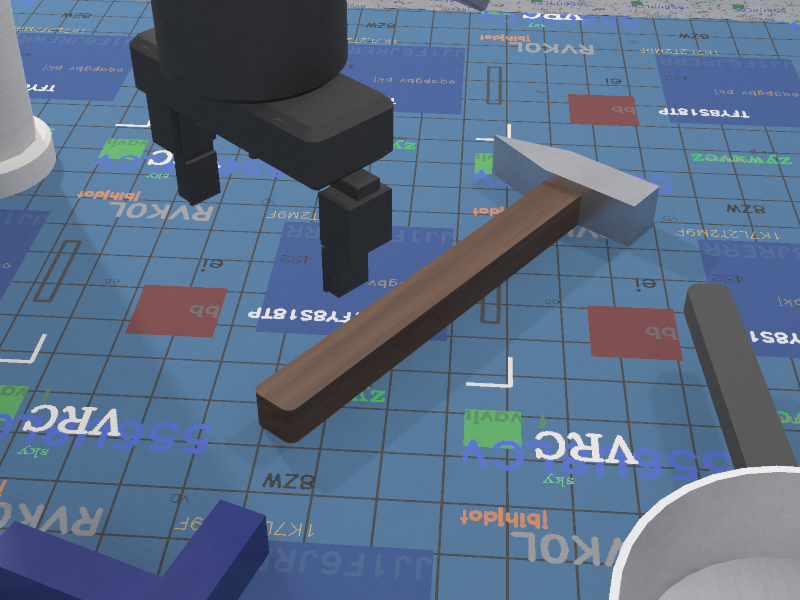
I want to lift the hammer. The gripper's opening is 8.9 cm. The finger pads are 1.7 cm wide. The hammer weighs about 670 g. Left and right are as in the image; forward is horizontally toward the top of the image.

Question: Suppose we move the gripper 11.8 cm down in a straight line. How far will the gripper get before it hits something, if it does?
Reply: About 11.4 cm
